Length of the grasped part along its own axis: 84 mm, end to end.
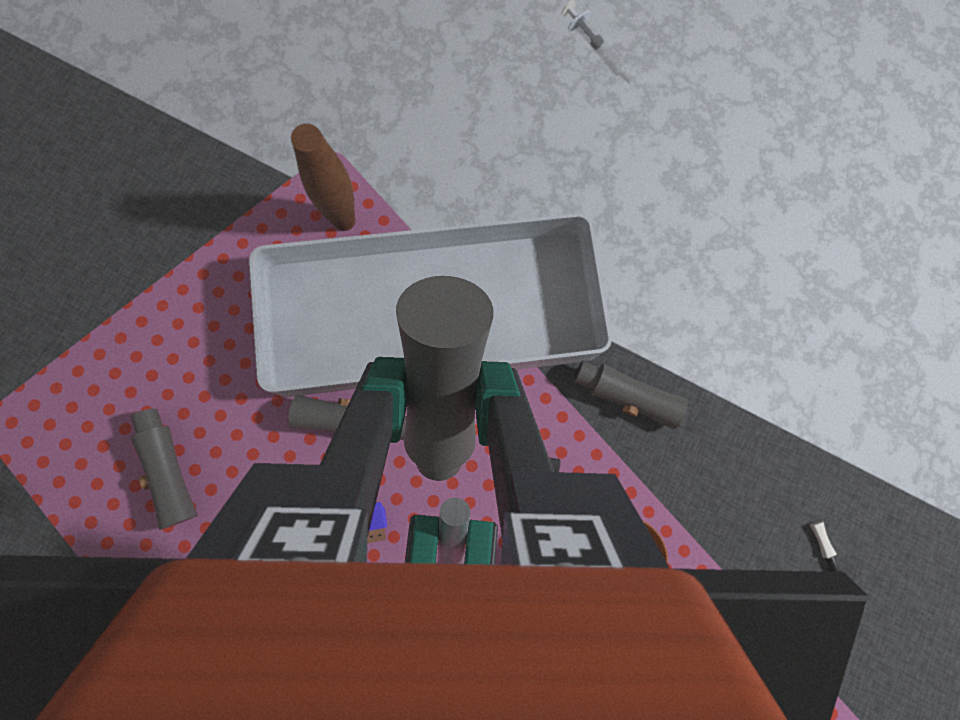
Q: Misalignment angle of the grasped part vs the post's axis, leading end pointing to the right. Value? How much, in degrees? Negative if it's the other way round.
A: 0.0

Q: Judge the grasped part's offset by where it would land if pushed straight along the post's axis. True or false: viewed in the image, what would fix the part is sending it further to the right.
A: True

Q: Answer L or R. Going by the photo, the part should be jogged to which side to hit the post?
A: R

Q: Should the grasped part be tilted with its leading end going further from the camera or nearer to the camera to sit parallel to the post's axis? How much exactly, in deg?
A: 2.4 degrees nearer

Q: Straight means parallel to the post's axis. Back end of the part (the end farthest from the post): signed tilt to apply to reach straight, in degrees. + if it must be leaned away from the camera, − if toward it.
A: 2.4°

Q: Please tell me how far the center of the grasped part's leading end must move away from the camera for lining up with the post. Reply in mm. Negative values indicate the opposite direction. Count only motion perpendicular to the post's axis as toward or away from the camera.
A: -6.6

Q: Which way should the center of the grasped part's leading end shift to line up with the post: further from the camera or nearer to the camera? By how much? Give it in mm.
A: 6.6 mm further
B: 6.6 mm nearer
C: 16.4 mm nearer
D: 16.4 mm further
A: B

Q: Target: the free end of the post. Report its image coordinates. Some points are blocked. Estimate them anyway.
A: (455, 511)

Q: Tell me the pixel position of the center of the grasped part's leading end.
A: (439, 459)

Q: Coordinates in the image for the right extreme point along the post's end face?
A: (470, 512)

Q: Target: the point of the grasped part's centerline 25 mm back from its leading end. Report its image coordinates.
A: (440, 425)

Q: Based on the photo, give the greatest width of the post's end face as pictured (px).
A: 31

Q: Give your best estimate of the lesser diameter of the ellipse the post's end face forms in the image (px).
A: 28

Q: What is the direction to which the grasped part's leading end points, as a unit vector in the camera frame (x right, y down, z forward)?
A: [-0.08, 0.61, 0.79]

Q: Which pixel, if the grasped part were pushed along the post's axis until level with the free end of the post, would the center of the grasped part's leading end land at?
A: (437, 495)
